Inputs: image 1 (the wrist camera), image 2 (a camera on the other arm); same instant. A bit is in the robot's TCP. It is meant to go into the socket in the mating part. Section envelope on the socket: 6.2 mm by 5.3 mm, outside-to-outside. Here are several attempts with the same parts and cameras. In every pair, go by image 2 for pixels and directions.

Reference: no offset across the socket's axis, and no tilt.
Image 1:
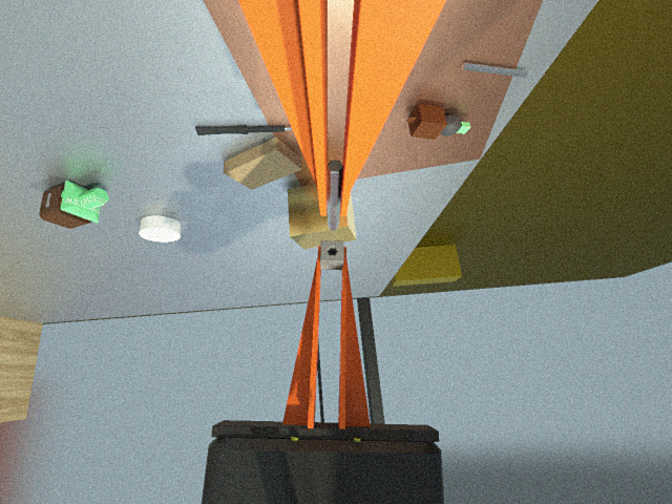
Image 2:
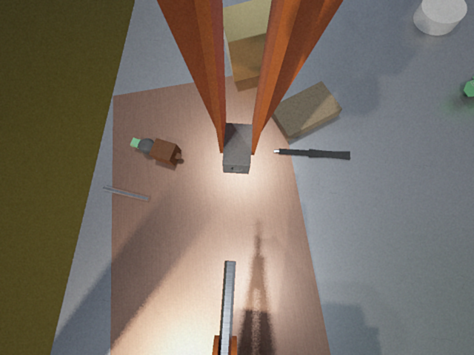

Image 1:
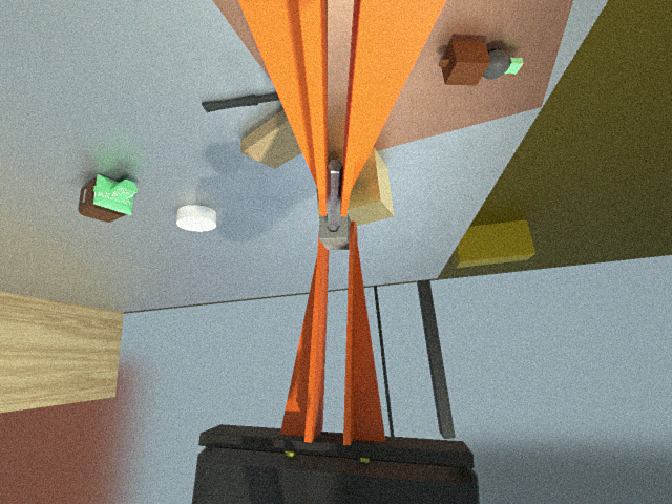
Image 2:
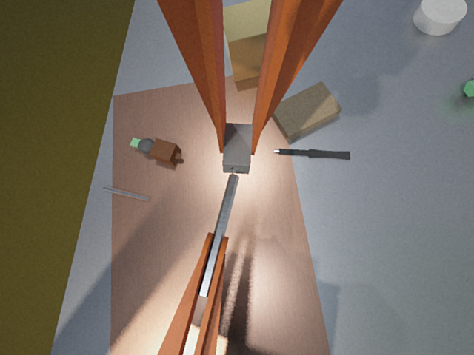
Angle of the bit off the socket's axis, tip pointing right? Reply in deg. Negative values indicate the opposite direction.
10
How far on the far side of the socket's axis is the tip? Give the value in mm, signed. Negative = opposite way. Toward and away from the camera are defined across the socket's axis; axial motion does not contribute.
-1.1
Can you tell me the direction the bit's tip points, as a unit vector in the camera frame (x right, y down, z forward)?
[0.24, -0.93, 0.27]
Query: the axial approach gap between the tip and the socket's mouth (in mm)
3.6 mm

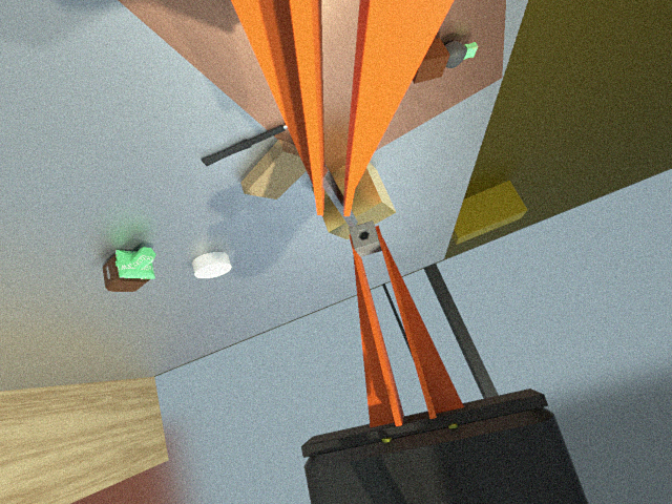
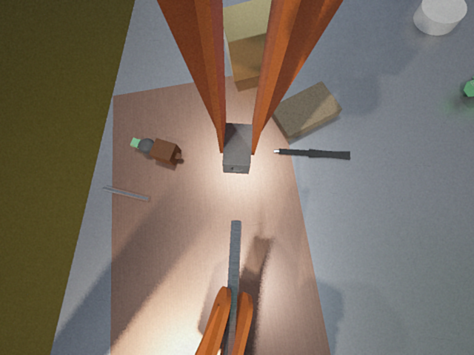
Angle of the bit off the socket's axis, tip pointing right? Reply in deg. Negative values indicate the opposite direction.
0
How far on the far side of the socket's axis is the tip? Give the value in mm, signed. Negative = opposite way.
0.1
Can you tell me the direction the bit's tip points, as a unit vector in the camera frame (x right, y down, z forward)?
[0.05, -0.95, 0.31]
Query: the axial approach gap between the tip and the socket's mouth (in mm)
27.1 mm
